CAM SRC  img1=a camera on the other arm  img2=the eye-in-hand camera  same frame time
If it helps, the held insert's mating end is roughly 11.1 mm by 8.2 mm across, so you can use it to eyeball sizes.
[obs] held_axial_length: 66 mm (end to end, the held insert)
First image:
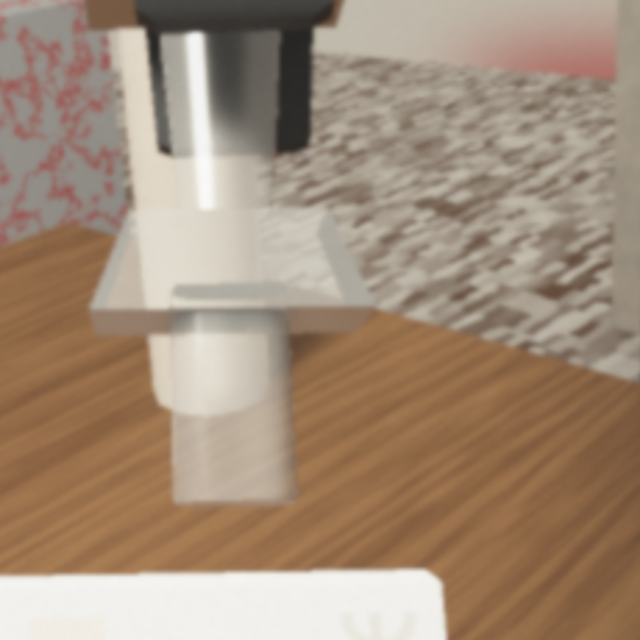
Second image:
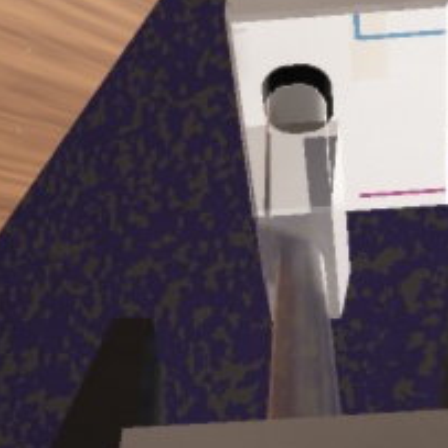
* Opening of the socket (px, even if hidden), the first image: (208, 578)
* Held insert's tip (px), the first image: (235, 503)
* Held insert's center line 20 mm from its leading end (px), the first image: (228, 288)
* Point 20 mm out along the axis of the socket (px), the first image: (202, 353)
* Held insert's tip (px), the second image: (296, 114)
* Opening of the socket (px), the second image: (297, 99)
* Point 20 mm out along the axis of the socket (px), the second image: (301, 199)
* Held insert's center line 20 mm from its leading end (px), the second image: (299, 222)
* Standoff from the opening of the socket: 6.4 mm
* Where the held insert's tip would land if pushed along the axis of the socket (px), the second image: (295, 85)
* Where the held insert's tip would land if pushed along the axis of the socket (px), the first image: (238, 578)
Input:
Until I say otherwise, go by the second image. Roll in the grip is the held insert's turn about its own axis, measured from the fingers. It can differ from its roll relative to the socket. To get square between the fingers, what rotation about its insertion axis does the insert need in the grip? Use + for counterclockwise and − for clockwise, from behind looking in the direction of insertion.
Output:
-3°
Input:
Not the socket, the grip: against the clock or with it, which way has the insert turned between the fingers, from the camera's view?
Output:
against
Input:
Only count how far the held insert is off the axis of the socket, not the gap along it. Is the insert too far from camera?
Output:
No
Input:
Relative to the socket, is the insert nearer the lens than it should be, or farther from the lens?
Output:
Nearer
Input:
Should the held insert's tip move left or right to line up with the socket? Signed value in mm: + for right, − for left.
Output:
0.3
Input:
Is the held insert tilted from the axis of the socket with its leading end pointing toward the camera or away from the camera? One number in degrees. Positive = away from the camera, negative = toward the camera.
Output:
0
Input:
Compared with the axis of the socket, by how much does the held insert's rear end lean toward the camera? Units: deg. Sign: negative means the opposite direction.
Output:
0
